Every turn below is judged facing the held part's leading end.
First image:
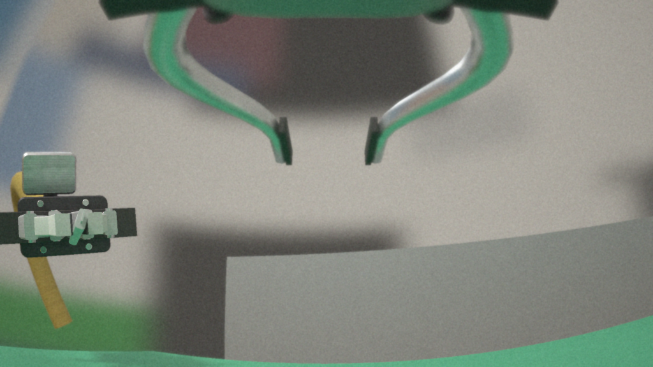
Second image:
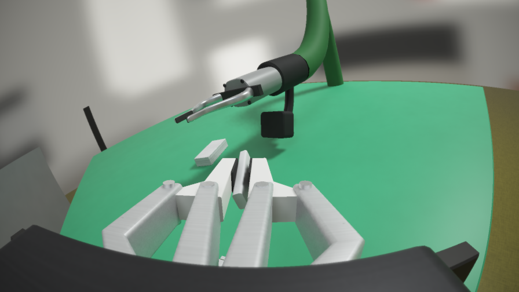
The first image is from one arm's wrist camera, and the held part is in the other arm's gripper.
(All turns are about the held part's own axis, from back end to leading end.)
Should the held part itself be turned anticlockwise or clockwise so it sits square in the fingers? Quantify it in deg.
21° anticlockwise

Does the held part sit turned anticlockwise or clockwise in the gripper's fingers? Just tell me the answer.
clockwise

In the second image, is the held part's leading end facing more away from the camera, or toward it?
away
